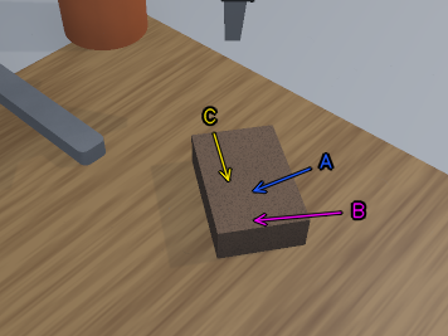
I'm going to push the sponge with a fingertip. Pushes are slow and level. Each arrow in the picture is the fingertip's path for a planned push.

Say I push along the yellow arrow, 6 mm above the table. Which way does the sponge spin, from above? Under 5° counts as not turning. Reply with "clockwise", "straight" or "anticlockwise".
anticlockwise
